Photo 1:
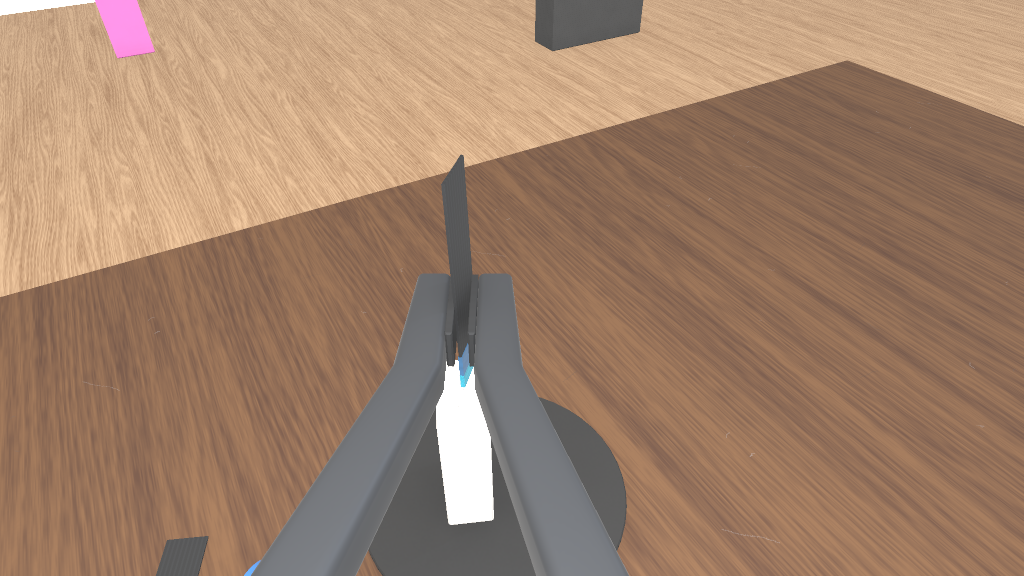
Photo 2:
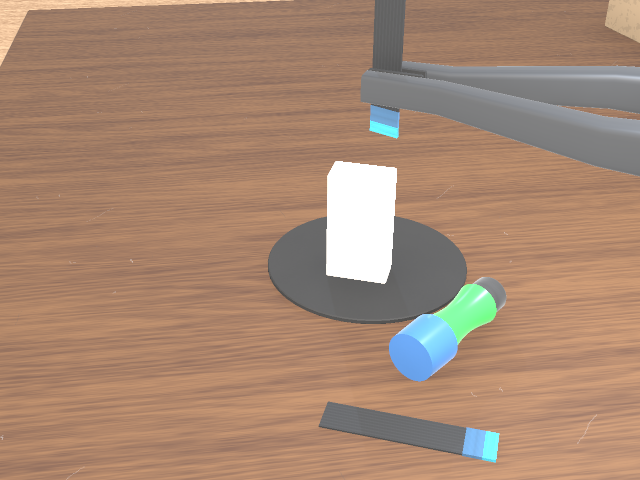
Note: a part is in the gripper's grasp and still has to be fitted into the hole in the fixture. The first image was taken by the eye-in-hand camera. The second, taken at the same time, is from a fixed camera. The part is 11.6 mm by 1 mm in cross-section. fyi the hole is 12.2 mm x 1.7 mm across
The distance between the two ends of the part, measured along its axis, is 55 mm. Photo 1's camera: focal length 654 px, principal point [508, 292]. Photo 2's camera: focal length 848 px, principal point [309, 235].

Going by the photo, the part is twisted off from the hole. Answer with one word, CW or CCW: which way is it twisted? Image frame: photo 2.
CW
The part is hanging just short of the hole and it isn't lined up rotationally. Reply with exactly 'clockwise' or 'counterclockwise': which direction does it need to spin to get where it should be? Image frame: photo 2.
counterclockwise
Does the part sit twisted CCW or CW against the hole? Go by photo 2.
It sits twisted 21° CW.
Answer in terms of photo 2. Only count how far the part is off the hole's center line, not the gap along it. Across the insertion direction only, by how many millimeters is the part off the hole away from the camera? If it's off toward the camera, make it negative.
+1 mm
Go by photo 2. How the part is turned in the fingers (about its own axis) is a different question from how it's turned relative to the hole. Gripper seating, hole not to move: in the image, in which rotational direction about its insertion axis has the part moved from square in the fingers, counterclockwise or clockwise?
Clockwise
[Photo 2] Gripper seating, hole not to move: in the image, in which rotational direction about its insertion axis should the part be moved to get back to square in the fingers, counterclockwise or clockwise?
Counterclockwise
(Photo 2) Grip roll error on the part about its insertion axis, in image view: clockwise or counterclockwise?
clockwise
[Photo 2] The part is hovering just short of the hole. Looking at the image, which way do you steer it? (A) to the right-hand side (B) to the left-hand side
B
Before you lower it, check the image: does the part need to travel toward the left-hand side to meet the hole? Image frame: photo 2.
Yes
